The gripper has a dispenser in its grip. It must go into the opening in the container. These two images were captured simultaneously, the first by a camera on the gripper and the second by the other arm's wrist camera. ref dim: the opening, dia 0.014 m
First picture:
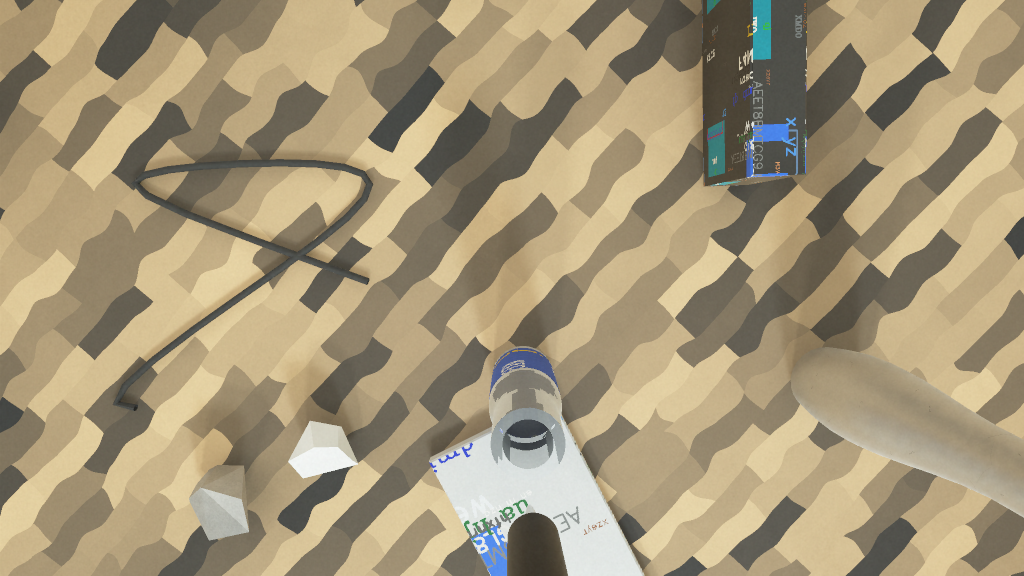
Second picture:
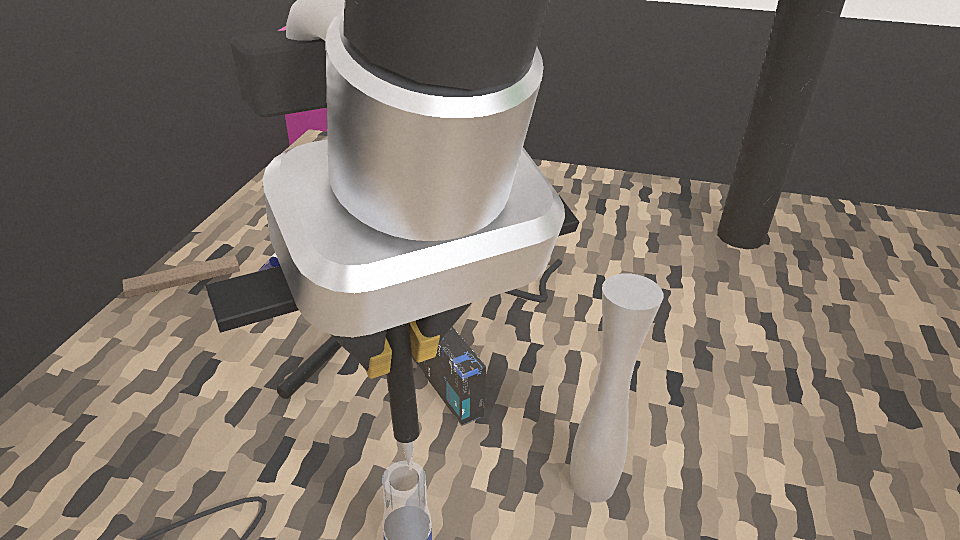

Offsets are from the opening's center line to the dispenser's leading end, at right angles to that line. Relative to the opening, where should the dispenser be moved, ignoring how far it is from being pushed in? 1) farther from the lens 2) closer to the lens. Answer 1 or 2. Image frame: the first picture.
2
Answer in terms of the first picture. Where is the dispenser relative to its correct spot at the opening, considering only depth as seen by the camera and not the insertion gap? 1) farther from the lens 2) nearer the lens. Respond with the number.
1
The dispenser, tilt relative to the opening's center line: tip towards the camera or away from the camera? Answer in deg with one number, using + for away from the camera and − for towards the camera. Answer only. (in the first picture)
7
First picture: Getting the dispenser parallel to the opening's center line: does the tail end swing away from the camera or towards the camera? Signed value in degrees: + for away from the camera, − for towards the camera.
7
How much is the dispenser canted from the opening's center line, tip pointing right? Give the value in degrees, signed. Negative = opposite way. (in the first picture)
-1
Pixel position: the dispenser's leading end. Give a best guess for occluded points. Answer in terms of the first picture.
(529, 506)
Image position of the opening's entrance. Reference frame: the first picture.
(528, 444)
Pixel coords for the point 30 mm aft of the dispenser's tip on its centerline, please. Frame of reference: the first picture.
(535, 557)
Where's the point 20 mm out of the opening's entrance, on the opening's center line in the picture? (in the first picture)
(530, 473)
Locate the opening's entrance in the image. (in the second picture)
(404, 478)
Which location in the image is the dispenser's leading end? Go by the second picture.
(410, 469)
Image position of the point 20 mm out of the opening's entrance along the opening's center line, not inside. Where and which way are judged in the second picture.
(402, 450)
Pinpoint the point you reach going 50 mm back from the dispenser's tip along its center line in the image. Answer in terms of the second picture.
(400, 379)
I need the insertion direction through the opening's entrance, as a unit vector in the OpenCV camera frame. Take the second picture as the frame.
[-0.03, 0.81, 0.59]
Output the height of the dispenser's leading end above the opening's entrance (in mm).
18 mm
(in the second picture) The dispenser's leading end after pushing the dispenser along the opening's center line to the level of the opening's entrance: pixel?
(412, 493)
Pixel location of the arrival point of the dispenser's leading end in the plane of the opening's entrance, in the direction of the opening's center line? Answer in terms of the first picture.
(527, 477)
